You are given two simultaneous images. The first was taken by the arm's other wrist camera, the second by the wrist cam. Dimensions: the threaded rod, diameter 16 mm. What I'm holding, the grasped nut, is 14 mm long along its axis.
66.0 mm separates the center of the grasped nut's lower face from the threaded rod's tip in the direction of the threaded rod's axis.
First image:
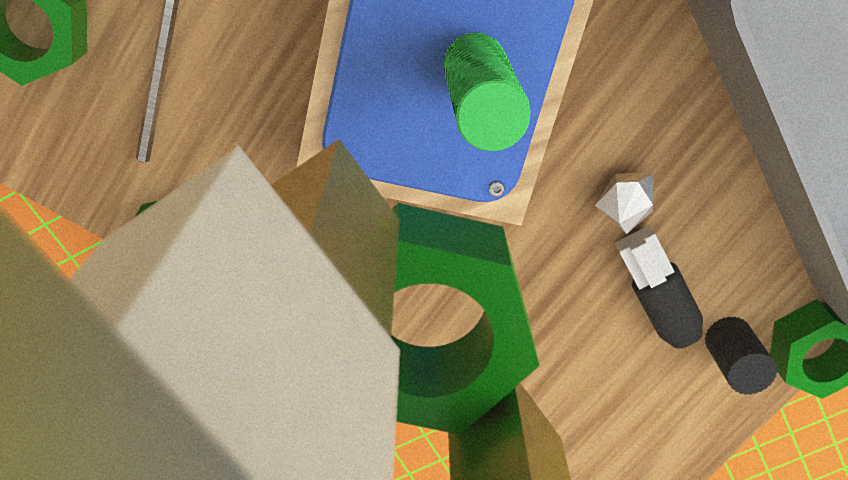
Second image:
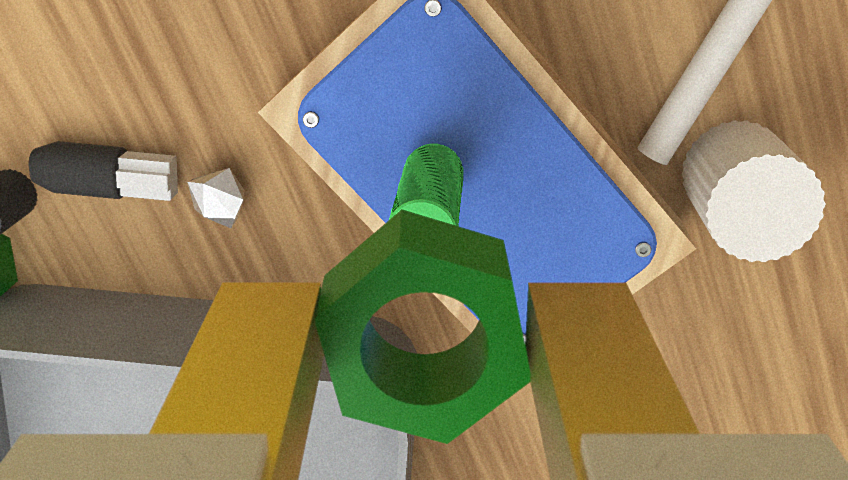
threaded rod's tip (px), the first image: (493, 117)
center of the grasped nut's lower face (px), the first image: (428, 295)
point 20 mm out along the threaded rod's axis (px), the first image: (505, 150)
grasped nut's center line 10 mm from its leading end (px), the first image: (429, 328)
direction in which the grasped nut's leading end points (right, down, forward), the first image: [0.00, -0.39, 0.92]
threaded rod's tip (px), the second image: (421, 233)
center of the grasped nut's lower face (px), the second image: (424, 303)
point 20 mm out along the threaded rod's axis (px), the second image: (414, 271)
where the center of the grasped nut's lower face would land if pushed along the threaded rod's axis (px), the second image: (447, 162)
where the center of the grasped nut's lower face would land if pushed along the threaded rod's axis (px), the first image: (414, 139)
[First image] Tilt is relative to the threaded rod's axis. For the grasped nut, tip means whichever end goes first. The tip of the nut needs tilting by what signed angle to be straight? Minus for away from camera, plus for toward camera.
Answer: +4°
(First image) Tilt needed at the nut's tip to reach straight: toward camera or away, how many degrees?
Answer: Toward, 4°
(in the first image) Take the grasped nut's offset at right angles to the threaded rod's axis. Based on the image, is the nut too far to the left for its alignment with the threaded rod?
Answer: Yes
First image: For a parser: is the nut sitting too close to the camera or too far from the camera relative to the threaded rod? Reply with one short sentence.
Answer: It is too far from the camera.
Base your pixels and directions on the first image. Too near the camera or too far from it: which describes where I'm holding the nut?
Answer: Too far from it.
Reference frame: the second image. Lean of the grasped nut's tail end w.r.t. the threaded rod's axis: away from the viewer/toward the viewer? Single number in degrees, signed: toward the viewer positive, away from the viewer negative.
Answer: +1
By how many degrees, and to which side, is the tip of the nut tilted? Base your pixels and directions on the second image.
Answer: 4° to the left
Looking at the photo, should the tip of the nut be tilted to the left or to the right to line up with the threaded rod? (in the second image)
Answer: To the right.
